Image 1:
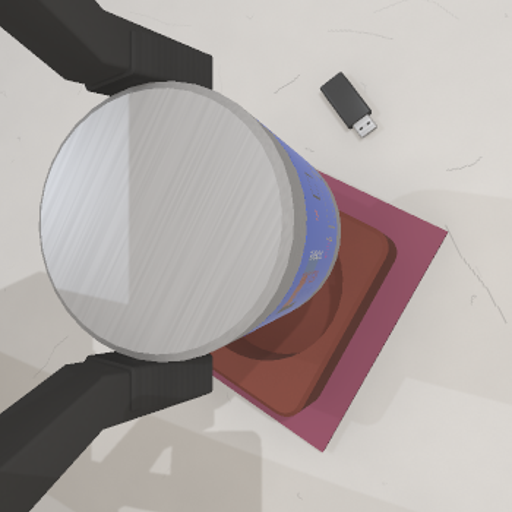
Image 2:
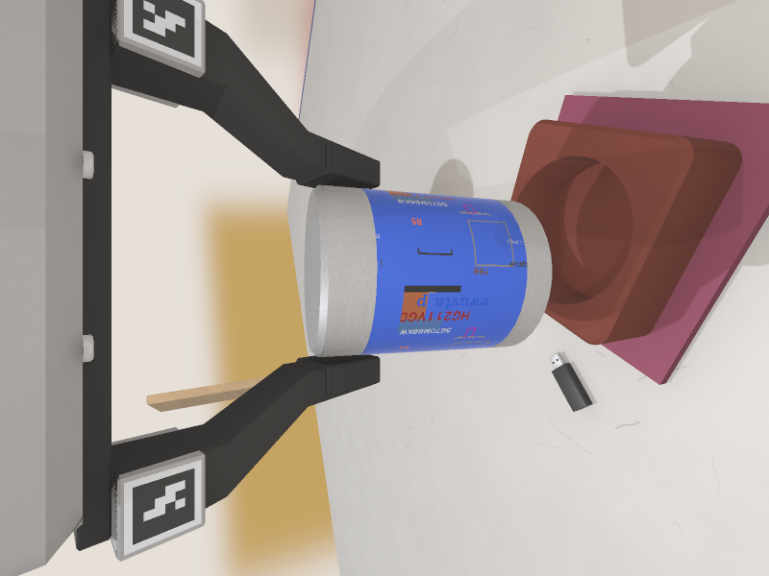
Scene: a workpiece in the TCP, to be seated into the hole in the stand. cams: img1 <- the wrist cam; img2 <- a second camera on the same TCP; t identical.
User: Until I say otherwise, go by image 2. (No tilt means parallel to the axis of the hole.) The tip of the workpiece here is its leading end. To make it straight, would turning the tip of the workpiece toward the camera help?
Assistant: No
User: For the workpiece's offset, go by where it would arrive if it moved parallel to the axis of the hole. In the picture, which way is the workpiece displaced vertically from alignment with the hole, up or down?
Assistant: Down
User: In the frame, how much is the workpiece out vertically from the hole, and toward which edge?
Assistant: 16.7 mm, toward the bottom edge
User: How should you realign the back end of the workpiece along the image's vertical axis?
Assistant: Tilt it down
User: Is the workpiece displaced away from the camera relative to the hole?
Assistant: Yes
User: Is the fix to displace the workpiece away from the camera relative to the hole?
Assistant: No
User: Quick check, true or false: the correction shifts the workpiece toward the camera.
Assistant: True
